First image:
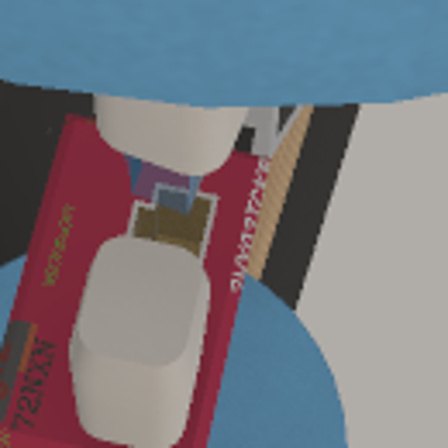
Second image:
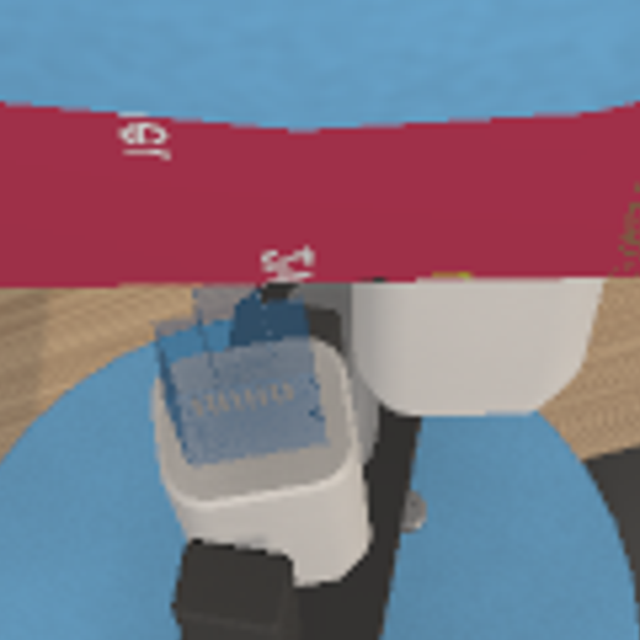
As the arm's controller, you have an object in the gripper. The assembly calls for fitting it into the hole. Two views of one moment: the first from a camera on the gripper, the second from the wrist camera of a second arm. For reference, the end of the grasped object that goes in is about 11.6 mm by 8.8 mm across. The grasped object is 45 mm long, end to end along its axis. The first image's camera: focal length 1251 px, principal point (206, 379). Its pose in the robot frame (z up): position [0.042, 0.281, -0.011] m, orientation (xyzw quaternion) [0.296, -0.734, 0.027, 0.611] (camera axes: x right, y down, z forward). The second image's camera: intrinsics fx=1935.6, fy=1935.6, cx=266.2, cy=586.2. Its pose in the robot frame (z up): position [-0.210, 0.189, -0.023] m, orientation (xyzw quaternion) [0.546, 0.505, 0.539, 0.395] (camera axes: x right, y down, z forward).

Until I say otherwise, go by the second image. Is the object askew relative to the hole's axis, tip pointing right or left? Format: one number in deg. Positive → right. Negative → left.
-2
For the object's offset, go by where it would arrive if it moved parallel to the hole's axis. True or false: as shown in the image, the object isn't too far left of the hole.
True
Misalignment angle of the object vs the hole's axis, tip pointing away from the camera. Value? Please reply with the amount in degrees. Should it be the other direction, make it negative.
0
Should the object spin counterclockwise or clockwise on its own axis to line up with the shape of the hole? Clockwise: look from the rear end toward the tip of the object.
Counterclockwise
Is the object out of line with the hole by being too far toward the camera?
Yes
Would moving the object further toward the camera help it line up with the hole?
No
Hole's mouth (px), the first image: (176, 234)
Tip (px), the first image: (178, 160)
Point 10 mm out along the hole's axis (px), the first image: (179, 201)
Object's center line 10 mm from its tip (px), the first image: (179, 117)
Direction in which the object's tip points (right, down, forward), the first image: [-0.04, 0.27, 0.96]
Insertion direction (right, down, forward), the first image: [-0.06, 0.31, 0.95]
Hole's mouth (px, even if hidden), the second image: (127, 147)
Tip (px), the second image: (233, 347)
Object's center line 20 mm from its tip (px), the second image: (258, 441)
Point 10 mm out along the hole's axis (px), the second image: (145, 224)
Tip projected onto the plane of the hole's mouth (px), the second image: (201, 149)
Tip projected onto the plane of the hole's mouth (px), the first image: (170, 265)
